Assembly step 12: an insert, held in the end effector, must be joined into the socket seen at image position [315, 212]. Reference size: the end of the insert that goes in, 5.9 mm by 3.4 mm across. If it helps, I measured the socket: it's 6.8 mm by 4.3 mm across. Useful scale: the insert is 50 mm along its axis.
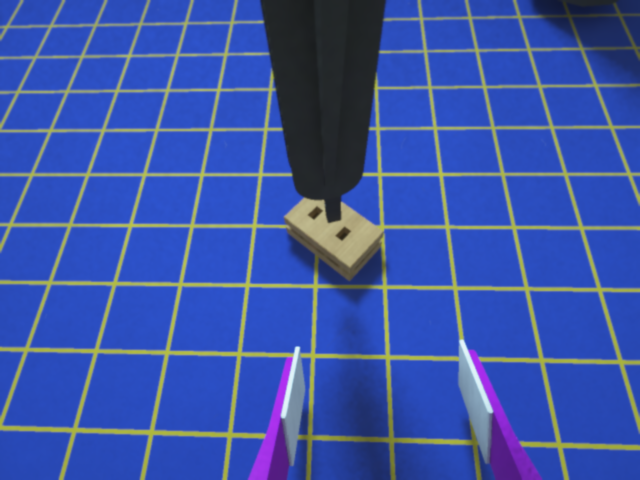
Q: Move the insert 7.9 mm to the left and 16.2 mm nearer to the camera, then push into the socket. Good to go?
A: No. That move goes the wrong way. Swing the insert's top 4° further from the camera, pivoting on its tip. Roll it 36° anticlockwise, as seen from its top. Shift the insert 7.9 mm to the left and 16.2 mm further from the camera. Then guide it straight in.
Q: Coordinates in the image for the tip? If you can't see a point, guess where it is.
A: (333, 219)
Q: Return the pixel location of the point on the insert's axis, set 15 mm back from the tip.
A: (332, 201)
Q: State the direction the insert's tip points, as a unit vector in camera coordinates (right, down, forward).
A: [0.07, 0.40, 0.91]
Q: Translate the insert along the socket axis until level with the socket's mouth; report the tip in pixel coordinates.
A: (334, 242)
